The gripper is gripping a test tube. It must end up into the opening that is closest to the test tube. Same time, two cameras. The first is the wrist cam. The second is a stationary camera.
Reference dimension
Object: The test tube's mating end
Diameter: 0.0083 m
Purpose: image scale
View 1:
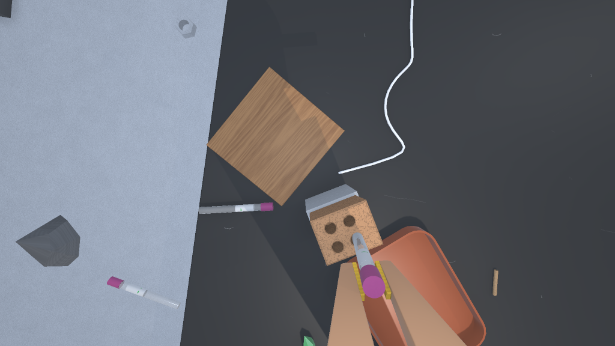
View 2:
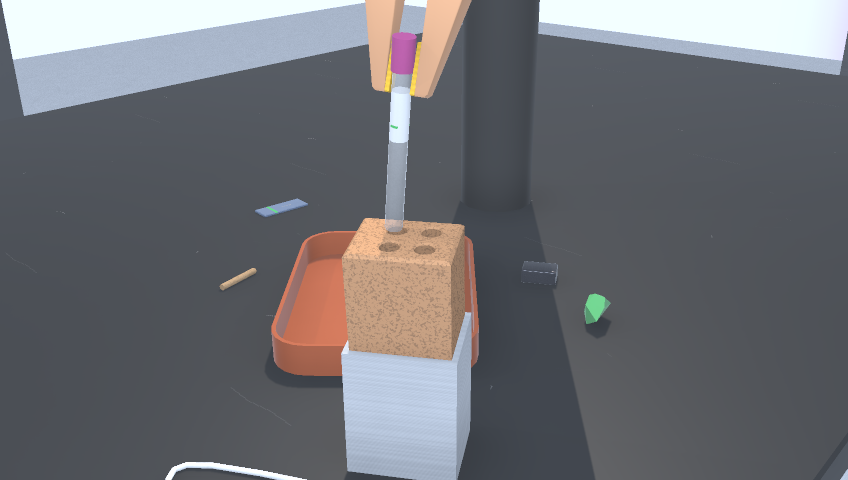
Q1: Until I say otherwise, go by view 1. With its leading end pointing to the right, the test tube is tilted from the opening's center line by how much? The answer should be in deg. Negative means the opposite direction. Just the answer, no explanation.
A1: +6
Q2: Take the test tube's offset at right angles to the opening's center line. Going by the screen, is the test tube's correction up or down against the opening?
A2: The correction is down on the screen.
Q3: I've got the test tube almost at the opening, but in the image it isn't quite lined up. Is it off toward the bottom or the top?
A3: top
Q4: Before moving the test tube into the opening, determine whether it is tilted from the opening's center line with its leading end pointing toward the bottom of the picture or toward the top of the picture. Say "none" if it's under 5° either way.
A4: none
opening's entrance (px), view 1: (356, 240)
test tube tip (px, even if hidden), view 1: (357, 237)
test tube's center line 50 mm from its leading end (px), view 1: (364, 258)
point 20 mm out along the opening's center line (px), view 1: (361, 247)
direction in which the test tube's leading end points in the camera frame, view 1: [0.11, 0.00, 0.99]
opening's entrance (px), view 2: (397, 229)
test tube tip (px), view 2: (393, 228)
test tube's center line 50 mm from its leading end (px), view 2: (399, 126)
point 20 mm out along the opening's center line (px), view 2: (395, 189)
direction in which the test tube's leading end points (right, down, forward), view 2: [-0.07, 0.86, 0.51]
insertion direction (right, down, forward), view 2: [0.02, 0.88, 0.47]
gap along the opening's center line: 2 mm
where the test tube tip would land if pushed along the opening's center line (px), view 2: (393, 231)
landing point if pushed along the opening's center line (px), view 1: (356, 236)
